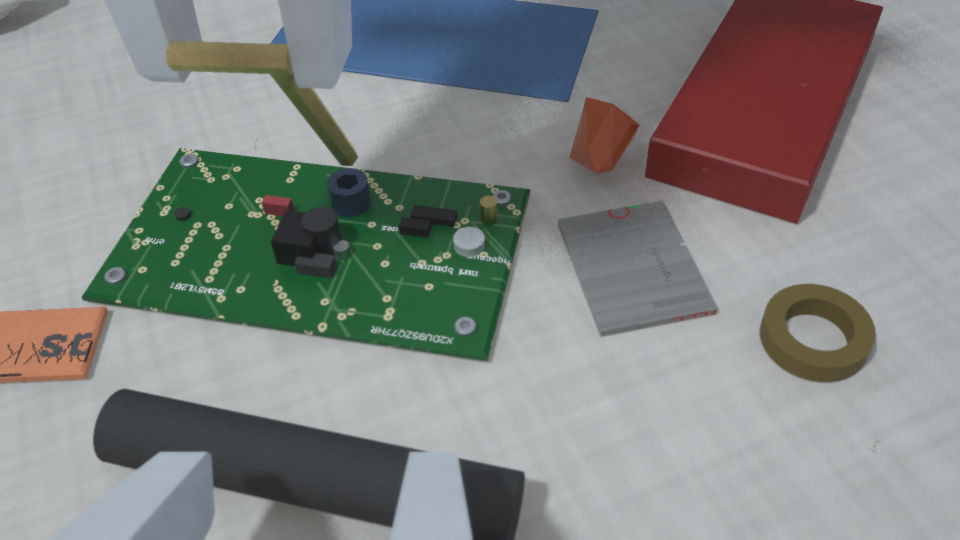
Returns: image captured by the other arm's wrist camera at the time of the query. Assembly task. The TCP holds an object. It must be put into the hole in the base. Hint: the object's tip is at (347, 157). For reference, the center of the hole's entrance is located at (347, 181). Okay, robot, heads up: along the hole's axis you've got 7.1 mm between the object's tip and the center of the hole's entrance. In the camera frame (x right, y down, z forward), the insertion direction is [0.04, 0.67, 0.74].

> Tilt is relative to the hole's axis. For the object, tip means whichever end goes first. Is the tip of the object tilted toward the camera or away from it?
away

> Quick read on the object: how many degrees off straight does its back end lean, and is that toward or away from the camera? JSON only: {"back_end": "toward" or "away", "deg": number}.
{"back_end": "toward", "deg": 29}

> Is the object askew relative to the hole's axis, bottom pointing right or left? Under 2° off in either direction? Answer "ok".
right

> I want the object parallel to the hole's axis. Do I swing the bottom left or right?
left

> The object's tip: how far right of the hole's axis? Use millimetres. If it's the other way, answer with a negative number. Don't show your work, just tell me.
1.1

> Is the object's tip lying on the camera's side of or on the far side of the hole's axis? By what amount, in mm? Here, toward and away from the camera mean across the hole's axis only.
0.4 mm to the camera's side

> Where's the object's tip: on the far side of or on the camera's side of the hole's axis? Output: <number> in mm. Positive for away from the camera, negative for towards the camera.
-0.4
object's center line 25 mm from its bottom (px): (316, 114)
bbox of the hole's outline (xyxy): [336, 174, 358, 188]
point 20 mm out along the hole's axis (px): (332, 107)
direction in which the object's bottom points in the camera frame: [0.09, 0.19, 0.98]
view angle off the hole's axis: 49°
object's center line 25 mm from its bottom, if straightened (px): (328, 57)
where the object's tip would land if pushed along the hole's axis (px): (352, 181)
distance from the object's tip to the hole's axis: 1.2 mm
